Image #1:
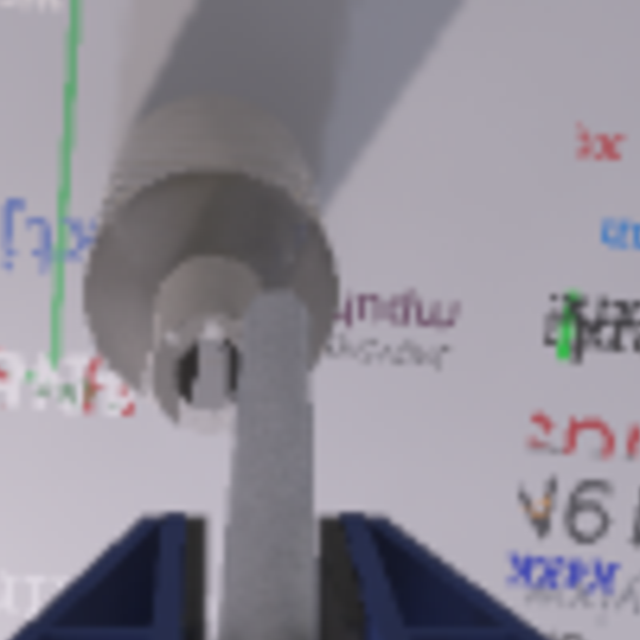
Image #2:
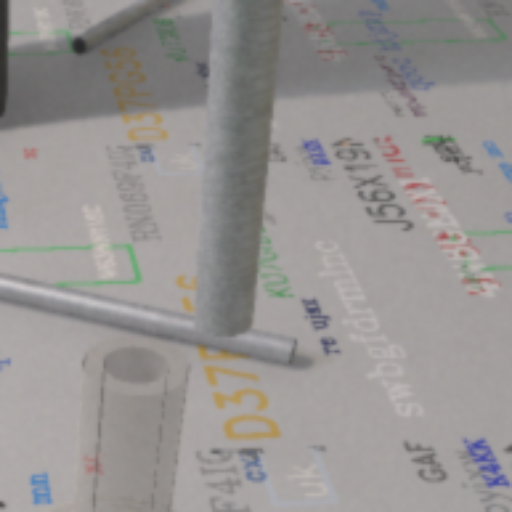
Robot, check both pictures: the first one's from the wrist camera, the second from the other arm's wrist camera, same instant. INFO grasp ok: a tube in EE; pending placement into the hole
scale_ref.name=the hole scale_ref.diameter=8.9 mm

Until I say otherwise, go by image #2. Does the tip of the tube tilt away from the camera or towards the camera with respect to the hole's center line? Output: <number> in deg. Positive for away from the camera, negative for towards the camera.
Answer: -1.5
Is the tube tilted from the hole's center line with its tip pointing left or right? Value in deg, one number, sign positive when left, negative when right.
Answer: -3.3
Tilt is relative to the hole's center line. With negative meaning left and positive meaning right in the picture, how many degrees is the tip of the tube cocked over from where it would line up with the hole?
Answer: 3.3°
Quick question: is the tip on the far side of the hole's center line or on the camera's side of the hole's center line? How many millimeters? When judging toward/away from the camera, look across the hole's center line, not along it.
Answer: 4 mm to the camera's side
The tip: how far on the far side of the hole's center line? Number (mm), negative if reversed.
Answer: -4
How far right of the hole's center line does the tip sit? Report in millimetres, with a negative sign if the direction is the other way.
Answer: +11
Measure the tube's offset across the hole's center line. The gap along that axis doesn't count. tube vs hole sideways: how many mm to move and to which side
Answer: 11 mm, left
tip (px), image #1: (276,323)
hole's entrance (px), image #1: (212,375)
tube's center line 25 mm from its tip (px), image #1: (274,399)
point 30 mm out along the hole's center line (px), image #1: (213,457)
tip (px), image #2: (223,322)
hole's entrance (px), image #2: (135,364)
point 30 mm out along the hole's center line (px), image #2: (156,153)
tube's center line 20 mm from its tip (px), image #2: (235,170)
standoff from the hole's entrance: 10 mm
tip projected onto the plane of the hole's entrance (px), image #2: (213,388)
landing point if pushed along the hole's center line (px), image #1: (273,300)
